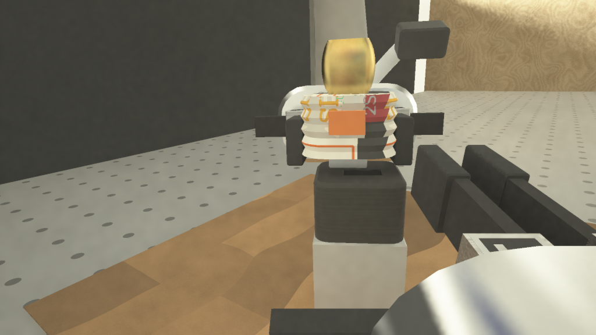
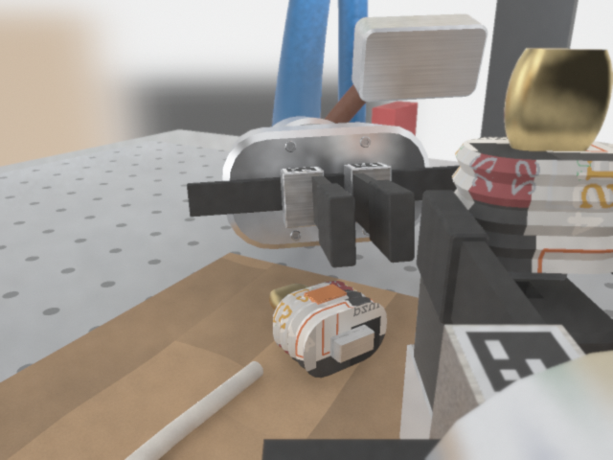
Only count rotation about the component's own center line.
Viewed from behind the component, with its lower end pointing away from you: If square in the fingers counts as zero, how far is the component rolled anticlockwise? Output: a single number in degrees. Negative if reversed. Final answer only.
-3
